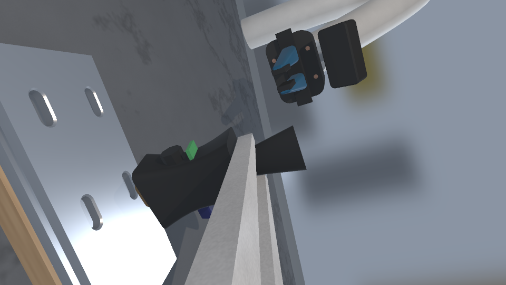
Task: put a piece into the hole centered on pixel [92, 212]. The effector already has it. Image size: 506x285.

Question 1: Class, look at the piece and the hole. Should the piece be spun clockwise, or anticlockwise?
clockwise
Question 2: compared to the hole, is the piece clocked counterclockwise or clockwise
counterclockwise
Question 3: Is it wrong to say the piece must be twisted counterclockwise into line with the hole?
Yes
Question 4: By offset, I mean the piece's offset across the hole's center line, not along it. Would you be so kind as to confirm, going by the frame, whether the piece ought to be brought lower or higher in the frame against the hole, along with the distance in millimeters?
Lower, 1.3 mm
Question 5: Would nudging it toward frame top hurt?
Yes
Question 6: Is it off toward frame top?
Yes
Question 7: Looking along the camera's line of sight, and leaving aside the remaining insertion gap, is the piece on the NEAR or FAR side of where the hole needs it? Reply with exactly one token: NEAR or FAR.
FAR
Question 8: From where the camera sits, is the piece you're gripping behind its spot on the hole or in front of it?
Behind
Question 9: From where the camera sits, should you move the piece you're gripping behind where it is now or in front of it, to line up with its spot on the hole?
In front
